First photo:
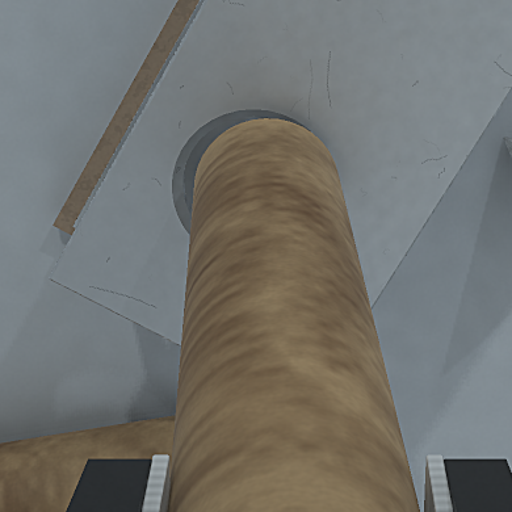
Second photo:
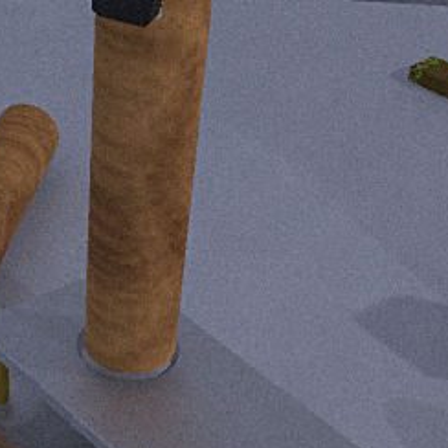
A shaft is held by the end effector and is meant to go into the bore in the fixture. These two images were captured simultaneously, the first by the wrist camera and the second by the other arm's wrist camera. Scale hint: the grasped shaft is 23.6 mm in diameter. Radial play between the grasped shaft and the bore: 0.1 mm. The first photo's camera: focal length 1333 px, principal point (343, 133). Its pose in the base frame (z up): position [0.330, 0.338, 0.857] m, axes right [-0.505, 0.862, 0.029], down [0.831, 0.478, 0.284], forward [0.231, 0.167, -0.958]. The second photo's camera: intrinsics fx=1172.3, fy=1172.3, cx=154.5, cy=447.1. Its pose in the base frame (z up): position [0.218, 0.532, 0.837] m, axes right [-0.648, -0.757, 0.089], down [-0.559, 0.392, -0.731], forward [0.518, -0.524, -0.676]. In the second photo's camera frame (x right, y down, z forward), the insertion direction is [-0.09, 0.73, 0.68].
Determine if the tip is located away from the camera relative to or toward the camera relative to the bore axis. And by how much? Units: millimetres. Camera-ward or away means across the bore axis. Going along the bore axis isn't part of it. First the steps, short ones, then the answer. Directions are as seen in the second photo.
The second photo: tip at (130, 343), bore at (127, 346)
The first photo: tip at (267, 188), bore at (254, 188)
Let g be the gap along the axis, d the offset away from the second photo's camera, and s the offset to the right in the second photo
s ≈ 0.5 mm
In the second photo it looks 1.0 mm out along the axis: 0.79 g + 0.61 d = 1.0
In the first photo it looks 2.1 mm across the axis (right is positive): -0.92 d - 0.4 s = 2.1
Solving: g = 3.2 mm, d = -2.5 mm
Answer: toward, 2.5 mm
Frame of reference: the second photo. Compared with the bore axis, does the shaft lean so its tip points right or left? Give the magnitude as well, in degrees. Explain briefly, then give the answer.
Tip at (130, 343)
50 mm back along its center line: (141, 175)
If it were straight, that would be at (146, 170)
The difference has a component of 4.3 px left
At about 4.37 px/mm, that's 4.3 / 4.37 = 1.0 mm
Its tail end leans asin(1.0 / 50) = 1° that way, so its tip points right
Answer: right, 1°
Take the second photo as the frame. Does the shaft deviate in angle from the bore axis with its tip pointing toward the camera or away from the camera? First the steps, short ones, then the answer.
If it were straight, the shaft would be seen about 52° from end-on
It's seen about 50° from end-on
Its tail end leans 52 - 50 = 2° toward the camera, so its tip points away from the camera
Answer: away
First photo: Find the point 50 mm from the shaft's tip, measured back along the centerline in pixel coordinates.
(277, 316)
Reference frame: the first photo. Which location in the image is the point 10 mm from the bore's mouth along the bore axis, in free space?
(252, 209)
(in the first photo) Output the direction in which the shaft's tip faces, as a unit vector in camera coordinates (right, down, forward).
[-0.08, -0.29, 0.95]
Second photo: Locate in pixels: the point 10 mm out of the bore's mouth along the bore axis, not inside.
(130, 315)
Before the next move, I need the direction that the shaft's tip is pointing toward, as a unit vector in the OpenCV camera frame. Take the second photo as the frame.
[-0.07, 0.70, 0.71]
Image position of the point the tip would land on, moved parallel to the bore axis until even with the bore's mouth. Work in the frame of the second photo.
(129, 352)
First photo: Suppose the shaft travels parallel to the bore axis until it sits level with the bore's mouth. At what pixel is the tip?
(267, 181)
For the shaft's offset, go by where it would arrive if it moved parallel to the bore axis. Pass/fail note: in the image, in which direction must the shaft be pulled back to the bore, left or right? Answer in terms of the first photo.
Left
